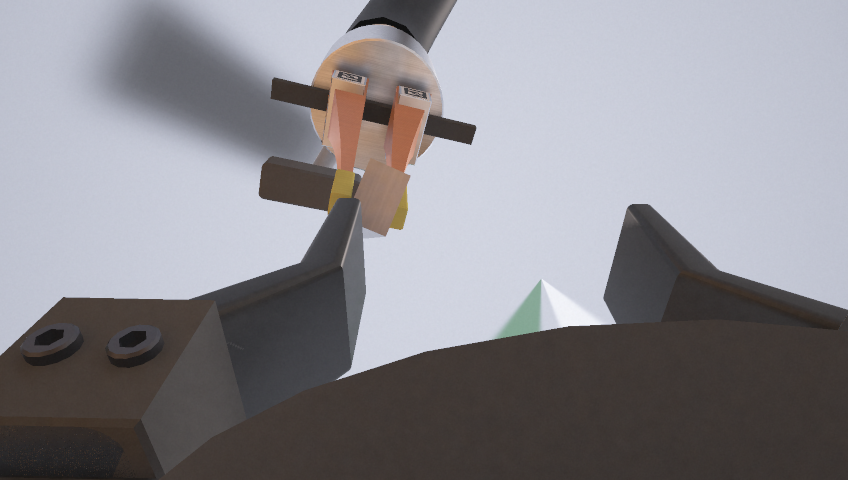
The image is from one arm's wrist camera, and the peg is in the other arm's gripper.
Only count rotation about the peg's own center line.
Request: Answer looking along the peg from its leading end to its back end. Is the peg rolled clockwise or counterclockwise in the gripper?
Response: clockwise
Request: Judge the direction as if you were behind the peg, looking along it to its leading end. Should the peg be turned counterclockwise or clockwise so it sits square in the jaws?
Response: clockwise
